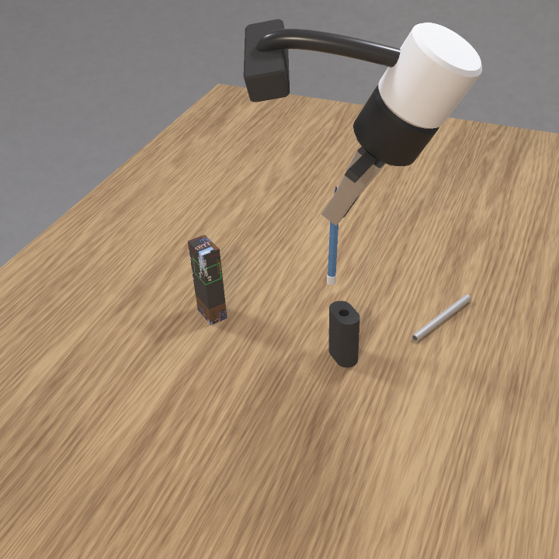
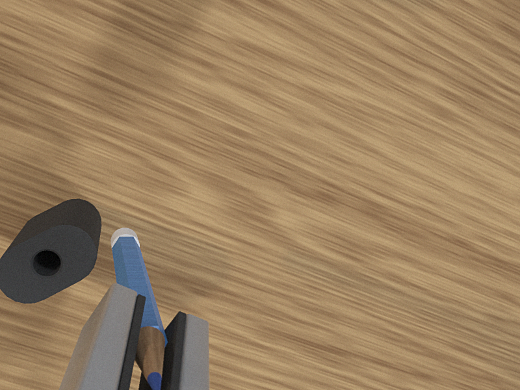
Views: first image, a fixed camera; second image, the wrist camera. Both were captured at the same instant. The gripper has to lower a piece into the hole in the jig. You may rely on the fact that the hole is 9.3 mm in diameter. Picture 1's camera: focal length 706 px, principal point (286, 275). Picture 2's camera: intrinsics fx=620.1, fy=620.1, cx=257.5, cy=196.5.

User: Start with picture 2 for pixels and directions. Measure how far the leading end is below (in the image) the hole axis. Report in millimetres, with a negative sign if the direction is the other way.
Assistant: -10.4
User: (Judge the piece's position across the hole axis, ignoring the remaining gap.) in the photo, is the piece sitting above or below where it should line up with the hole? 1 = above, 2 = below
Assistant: 1
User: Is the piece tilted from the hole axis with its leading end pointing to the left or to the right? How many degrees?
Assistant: Left, 2.8 degrees
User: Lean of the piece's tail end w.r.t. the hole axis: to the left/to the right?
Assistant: Right
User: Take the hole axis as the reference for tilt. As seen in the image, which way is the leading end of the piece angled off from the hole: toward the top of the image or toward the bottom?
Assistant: top
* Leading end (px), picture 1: (331, 283)
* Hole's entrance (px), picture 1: (344, 312)
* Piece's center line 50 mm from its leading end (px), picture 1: (333, 238)
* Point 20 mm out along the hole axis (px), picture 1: (344, 295)
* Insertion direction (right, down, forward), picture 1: [0.03, 0.78, 0.62]
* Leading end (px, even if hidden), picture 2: (124, 239)
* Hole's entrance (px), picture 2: (46, 263)
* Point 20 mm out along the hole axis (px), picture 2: (39, 280)
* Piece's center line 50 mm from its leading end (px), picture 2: (135, 290)
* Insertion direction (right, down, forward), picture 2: [-0.21, -0.16, 0.96]
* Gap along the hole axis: 13.7 mm
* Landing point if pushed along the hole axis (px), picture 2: (124, 230)
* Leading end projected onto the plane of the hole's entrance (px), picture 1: (331, 294)
